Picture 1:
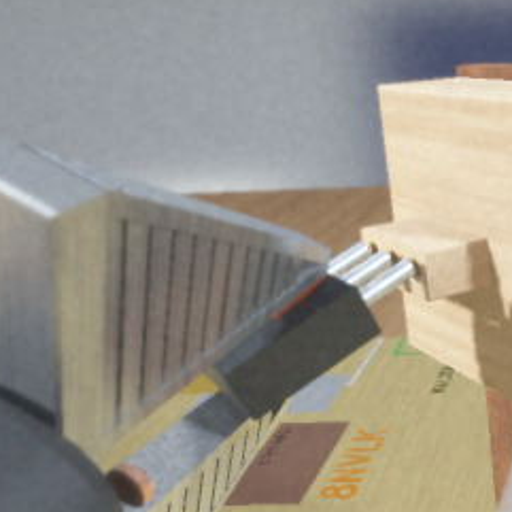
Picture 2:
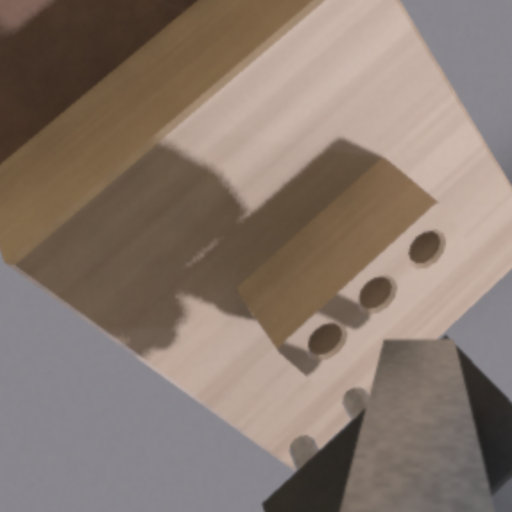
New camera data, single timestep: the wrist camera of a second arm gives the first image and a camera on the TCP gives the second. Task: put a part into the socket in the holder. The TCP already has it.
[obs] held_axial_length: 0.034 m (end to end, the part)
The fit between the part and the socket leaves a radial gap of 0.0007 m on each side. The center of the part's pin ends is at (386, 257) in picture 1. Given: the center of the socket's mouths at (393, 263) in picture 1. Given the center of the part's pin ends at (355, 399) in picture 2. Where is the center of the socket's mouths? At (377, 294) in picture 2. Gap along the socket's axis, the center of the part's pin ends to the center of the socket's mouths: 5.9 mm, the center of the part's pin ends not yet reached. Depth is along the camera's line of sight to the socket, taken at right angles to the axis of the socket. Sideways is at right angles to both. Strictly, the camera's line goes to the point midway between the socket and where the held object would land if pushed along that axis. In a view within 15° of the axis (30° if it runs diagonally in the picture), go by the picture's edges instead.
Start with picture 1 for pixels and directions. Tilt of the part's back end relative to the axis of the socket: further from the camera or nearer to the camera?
Further
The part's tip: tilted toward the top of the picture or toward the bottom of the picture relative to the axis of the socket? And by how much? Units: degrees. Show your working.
Tip at (386, 257)
30 mm back along its center line: (232, 360)
If it were straight, that would be at (206, 298)
The difference has a component of 66.5 px toward the bottom of the picture
At about 6.55 px/mm, that's 66.5 / 6.55 = 10.2 mm
Its back end leans asin(10.2 / 30) = 20° that way, so its tip points toward the top of the picture
So: Up, 20°
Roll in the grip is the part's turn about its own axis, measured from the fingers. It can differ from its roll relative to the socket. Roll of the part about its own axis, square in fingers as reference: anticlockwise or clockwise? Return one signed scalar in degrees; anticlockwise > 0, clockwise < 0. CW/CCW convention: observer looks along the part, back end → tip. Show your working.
Across its tip, its midline runs from (382, 250) to (390, 264)
Square in the fingers, that would run from (385, 252) to (387, 263)
So it's rolled about 29° anticlockwise
So: +29
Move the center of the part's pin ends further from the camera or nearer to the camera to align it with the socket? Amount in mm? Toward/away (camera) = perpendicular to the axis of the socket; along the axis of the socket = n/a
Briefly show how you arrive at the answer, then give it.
Picture 1: tip at (386, 257), socket at (393, 263)
Picture 2: tip at (355, 399), socket at (377, 294)
Let g be the gap along the axis, d the offset away from picture 1's camera, and s the offset downward in picture 1
s ≈ -1.2 mm
In picture 1 it looks 0.9 mm out along the axis: 0.91 g + 0.41 d = 0.9
In picture 2 it looks -10.0 mm across the axis (right is positive): 0.96 d - 0.28 s = -10.0
Solving: g = 5.8 mm, d = -10.8 mm
So: Further, 10.8 mm
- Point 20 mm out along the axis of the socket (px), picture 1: (288, 287)
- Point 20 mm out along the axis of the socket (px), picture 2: (472, 398)
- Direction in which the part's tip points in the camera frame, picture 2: [-0.34, -0.21, 0.92]
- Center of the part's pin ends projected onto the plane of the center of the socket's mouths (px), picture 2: (332, 369)
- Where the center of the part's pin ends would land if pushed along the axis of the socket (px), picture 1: (417, 251)
